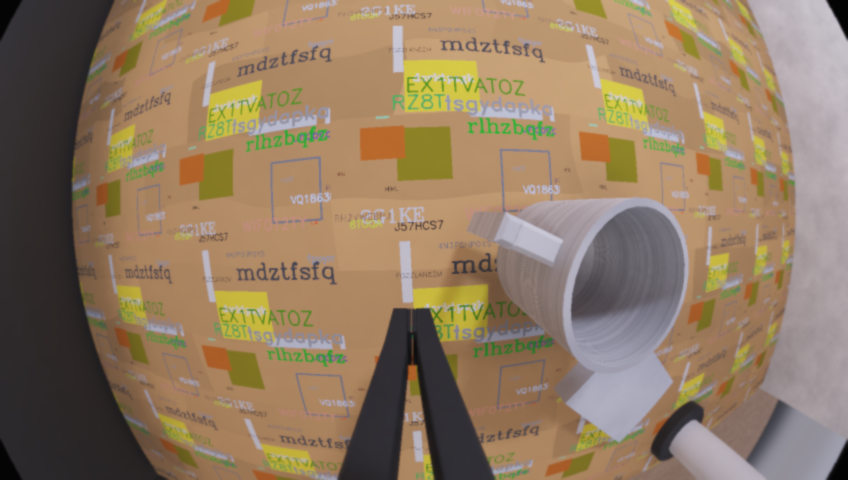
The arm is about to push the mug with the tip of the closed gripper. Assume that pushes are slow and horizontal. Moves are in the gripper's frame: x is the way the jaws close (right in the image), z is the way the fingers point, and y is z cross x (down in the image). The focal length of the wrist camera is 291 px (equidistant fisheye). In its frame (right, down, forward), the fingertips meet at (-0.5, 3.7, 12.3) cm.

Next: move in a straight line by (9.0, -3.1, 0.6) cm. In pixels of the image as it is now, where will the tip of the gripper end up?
(598, 251)

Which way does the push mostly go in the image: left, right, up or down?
right

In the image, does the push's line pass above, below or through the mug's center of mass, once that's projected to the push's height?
Above it

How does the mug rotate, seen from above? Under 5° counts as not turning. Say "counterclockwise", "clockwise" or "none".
clockwise
